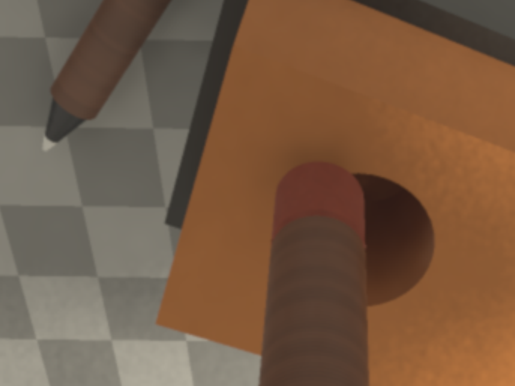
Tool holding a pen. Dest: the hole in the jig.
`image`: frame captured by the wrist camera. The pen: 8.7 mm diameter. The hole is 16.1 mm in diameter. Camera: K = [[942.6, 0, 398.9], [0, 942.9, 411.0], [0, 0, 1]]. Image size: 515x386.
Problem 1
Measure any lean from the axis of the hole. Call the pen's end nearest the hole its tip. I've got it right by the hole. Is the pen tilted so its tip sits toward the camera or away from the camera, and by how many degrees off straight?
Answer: Tip toward the camera, 5°

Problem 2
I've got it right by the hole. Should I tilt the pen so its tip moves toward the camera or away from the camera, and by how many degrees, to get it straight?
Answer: Tip away from the camera, 5°

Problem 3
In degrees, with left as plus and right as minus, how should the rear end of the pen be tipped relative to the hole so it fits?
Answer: +2°

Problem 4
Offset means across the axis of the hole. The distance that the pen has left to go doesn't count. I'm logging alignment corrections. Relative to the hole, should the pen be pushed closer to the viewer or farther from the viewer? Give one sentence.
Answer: It should be pushed farther from the viewer.

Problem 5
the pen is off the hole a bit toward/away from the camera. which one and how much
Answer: toward, 6 mm

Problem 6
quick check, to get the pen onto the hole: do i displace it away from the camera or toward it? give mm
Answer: away from the camera, 6 mm

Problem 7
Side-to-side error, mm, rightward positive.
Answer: -4 mm

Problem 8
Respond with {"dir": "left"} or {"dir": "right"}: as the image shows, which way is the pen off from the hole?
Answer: {"dir": "left"}
